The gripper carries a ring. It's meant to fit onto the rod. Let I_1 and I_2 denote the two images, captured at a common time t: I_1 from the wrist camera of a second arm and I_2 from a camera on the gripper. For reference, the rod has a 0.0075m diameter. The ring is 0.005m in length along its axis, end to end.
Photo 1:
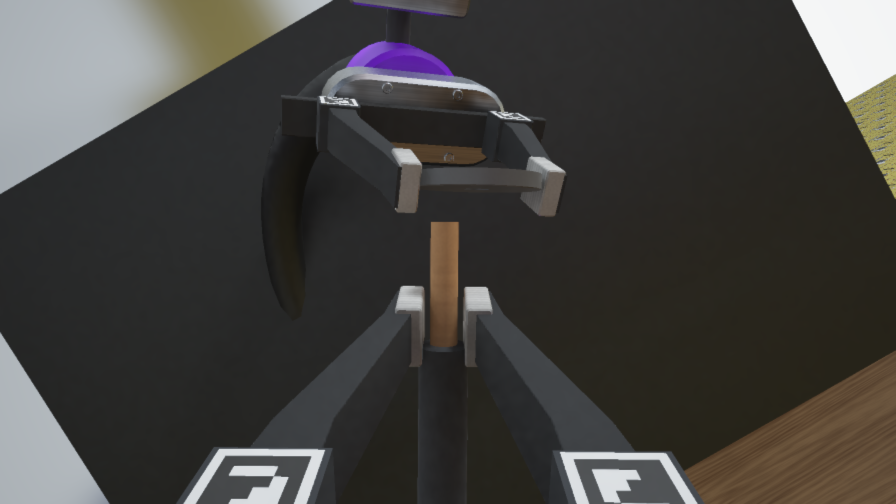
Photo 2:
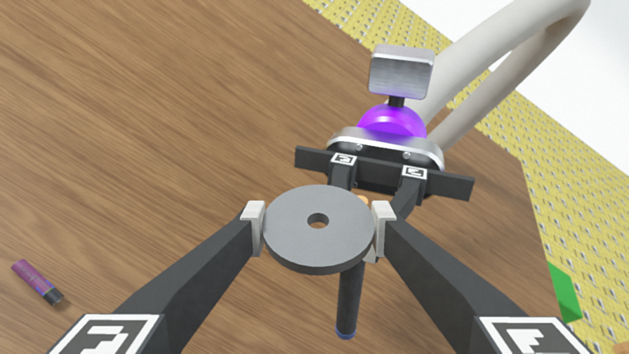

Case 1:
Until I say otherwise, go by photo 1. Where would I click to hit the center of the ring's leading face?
(476, 189)
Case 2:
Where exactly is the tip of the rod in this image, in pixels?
(444, 221)
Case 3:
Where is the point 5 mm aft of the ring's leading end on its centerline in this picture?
(477, 174)
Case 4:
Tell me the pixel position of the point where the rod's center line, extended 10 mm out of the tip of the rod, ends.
(445, 184)
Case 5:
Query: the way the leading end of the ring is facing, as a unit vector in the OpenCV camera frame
[-0.02, 1.00, 0.05]
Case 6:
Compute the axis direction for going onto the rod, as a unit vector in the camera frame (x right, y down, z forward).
[-0.01, 1.00, 0.04]
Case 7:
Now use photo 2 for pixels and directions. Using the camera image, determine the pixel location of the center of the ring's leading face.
(318, 230)
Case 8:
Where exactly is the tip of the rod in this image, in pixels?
(360, 200)
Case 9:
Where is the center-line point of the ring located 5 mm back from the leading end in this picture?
(318, 221)
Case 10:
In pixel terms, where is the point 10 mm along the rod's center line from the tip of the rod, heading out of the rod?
(361, 184)
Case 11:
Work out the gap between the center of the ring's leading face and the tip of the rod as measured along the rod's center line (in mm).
11.1 mm
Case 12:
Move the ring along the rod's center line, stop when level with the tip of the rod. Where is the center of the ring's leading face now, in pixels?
(317, 248)
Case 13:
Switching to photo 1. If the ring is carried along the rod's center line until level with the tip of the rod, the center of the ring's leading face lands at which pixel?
(476, 222)
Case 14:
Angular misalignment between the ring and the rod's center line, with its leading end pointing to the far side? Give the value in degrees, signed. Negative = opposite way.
1
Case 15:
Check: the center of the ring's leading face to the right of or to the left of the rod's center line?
Right
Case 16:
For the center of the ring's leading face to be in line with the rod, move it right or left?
Left
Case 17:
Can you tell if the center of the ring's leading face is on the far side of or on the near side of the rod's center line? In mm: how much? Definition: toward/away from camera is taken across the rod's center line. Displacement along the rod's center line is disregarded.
Far side, 33.4 mm
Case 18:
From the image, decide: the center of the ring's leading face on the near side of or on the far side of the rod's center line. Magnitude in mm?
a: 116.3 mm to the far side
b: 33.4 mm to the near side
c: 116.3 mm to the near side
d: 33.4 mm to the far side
d
